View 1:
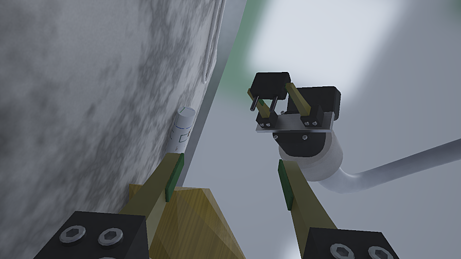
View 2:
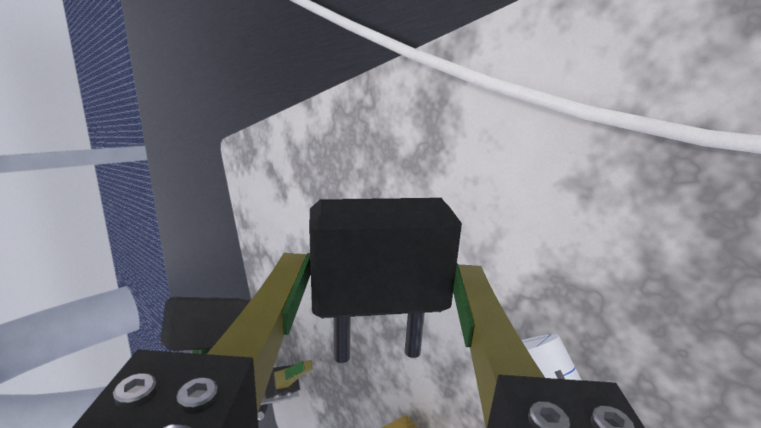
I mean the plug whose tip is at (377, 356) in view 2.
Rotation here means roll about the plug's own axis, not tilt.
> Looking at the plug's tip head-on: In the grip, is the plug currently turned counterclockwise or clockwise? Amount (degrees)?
clockwise, 10°

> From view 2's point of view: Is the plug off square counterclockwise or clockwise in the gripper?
counterclockwise

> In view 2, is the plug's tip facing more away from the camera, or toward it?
away

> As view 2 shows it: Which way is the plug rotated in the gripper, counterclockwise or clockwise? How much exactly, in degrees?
counterclockwise, 10°

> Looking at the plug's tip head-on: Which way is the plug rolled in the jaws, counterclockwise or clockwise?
clockwise
